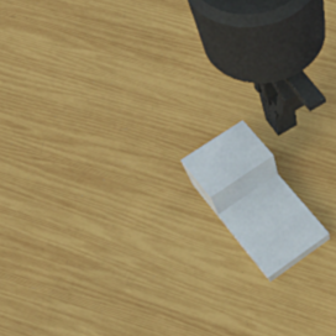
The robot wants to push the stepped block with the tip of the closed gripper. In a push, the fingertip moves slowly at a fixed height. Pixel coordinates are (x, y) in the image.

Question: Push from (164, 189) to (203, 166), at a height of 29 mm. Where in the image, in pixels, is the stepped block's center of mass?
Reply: (244, 187)

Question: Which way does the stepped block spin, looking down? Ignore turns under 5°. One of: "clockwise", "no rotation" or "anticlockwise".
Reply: clockwise
